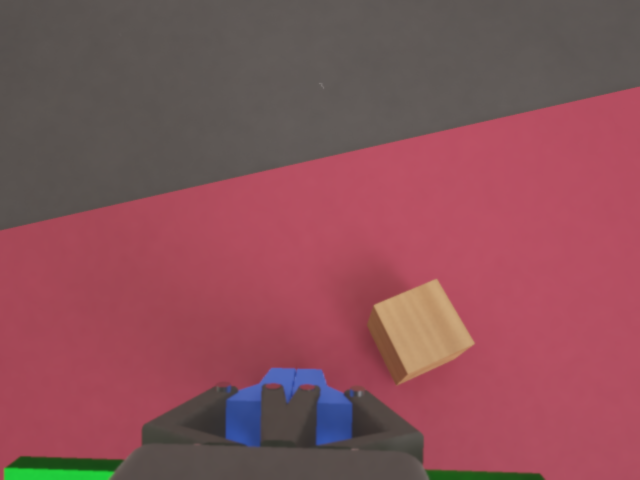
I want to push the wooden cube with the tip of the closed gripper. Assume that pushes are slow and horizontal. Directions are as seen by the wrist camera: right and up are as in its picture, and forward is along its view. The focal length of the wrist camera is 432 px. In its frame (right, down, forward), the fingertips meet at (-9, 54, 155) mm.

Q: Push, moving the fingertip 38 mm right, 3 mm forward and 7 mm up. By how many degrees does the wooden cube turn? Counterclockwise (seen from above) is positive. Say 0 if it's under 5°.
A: 40

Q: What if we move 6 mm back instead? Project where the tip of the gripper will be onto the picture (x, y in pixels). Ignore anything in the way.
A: (295, 395)

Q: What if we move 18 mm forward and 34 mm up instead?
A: (298, 289)

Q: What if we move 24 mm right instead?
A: (363, 390)
